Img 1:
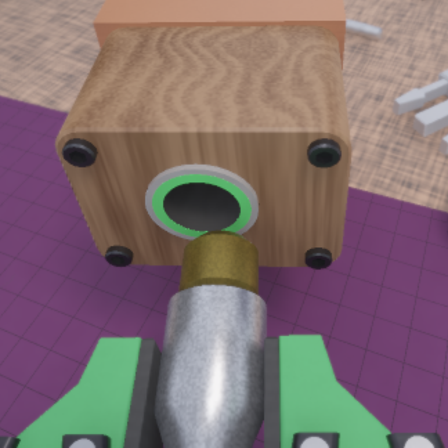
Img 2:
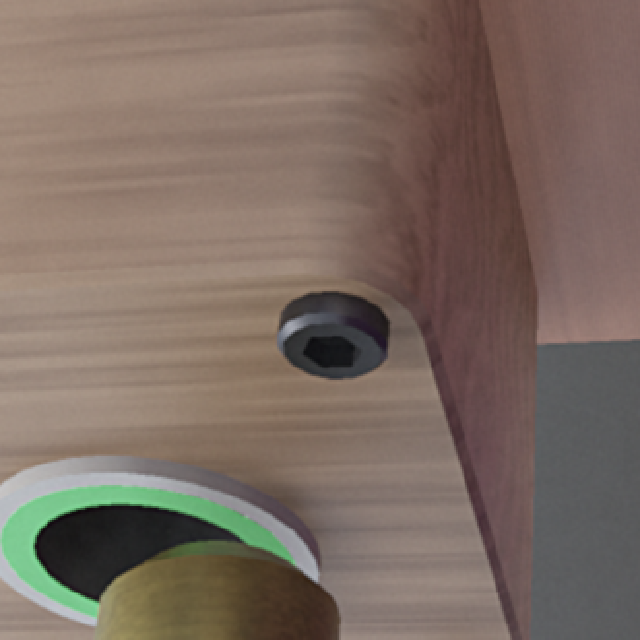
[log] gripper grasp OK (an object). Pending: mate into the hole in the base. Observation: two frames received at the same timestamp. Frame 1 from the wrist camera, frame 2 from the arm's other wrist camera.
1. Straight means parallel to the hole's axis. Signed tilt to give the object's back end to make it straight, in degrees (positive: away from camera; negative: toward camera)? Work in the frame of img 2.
+3°

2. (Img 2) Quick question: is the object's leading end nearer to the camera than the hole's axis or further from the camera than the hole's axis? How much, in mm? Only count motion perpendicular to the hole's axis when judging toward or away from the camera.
nearer, 6.3 mm

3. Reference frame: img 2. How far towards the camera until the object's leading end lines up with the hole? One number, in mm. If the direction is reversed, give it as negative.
-6.3

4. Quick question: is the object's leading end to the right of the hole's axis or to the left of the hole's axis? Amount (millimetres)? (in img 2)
right, 5.2 mm

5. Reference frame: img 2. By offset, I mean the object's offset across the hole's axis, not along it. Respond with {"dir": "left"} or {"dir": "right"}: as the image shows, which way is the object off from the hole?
{"dir": "right"}
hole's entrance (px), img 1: (201, 208)
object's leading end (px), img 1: (222, 244)
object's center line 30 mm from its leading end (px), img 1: (211, 397)
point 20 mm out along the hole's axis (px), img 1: (187, 294)
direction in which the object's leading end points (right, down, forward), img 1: [0.00, -0.72, 0.70]
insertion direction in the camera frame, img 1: [0.03, -0.65, 0.76]
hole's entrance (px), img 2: (149, 562)
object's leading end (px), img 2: (222, 585)
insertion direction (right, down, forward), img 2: [0.08, -0.75, 0.66]
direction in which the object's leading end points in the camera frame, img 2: [0.00, -0.72, 0.70]
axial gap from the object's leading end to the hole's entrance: 4.0 mm
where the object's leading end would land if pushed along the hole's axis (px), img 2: (230, 531)
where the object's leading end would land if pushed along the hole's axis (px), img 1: (223, 228)
